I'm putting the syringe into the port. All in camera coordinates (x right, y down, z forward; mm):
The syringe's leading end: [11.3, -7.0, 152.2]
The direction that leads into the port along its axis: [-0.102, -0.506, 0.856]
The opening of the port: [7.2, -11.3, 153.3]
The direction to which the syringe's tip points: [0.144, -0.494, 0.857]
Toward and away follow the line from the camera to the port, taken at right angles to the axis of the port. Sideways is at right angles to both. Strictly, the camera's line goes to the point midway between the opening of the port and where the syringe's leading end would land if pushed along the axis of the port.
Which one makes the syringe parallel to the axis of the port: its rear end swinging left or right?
right
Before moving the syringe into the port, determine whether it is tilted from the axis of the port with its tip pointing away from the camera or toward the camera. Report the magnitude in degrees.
away, 5°
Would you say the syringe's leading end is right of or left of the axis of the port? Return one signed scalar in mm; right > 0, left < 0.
2.6
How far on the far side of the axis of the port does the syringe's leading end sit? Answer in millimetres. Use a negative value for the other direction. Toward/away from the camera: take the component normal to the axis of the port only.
4.1
